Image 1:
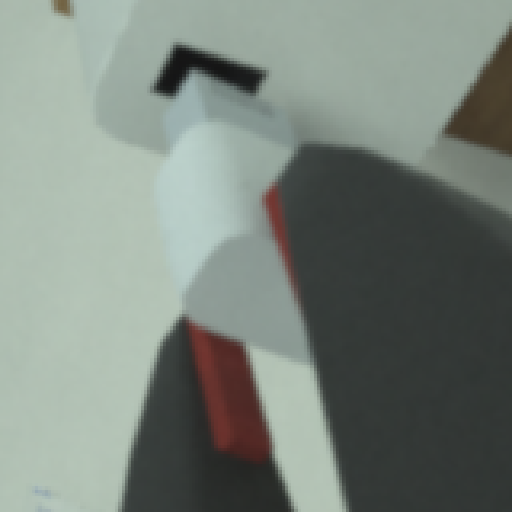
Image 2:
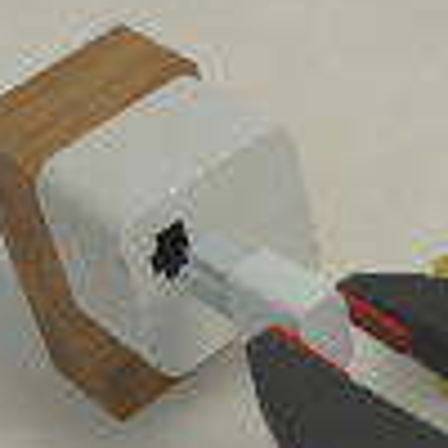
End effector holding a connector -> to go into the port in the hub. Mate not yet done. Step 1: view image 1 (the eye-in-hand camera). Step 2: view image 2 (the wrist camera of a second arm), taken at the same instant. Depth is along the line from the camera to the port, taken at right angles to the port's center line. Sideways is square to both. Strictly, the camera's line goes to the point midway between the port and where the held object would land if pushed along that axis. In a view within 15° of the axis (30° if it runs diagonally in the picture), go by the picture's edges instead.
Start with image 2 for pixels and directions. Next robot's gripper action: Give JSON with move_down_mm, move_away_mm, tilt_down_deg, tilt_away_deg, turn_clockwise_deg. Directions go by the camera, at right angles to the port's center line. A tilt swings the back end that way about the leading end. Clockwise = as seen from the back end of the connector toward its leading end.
{"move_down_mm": 0.7, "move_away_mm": -0.3, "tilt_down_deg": 2, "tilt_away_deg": 1, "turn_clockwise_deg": -5}
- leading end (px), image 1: [223, 112]
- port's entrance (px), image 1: [209, 81]
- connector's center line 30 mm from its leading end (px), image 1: [270, 270]
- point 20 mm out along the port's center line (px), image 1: [239, 177]
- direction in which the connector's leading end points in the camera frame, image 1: [0.01, -0.58, 0.82]
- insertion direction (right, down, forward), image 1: [-0.02, -0.60, 0.80]
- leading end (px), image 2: [203, 265]
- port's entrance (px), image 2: [175, 250]
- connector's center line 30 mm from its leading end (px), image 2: [308, 329]
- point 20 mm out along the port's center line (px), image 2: [240, 294]
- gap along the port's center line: 8.1 mm
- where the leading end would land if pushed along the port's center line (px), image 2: [177, 248]
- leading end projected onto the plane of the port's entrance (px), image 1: [211, 76]
